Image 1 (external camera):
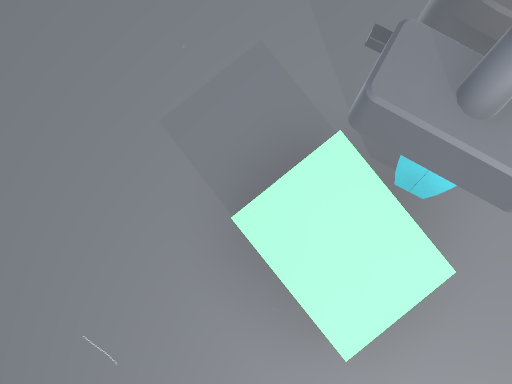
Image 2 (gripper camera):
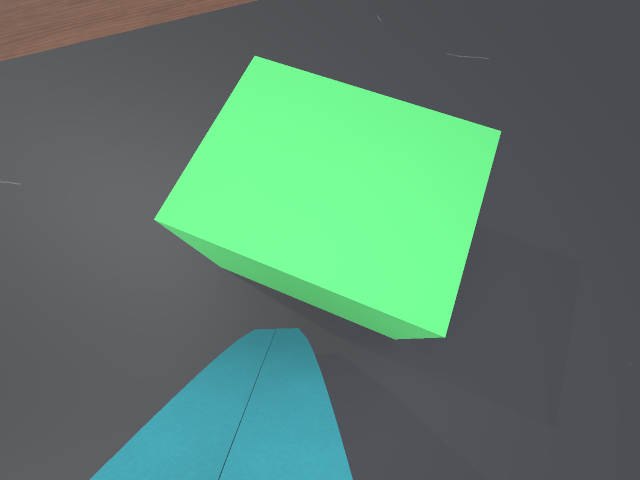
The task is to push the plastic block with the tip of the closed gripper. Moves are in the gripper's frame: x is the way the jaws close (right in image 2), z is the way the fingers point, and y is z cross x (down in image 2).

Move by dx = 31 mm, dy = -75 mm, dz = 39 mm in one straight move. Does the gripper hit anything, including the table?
Yes

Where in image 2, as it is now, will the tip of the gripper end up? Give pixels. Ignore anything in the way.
(348, 149)
